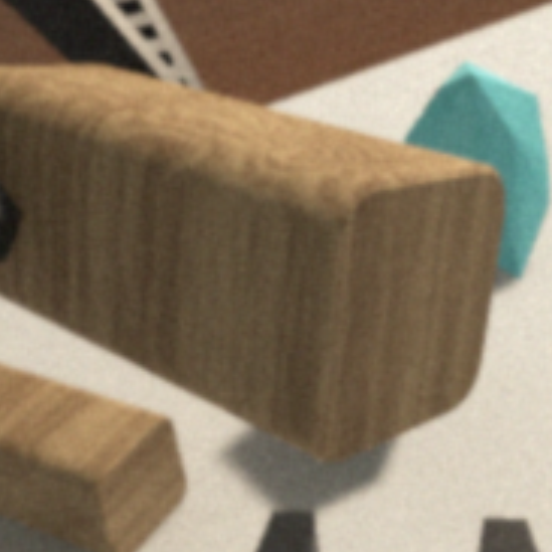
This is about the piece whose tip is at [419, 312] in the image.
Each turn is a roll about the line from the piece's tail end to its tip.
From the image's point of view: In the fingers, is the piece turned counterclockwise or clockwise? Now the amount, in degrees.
12 degrees clockwise
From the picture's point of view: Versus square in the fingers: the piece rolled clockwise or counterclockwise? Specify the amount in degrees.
12 degrees clockwise
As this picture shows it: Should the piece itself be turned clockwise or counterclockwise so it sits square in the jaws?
Counterclockwise
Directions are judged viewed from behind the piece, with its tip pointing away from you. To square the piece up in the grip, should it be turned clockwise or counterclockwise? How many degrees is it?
12 degrees clockwise
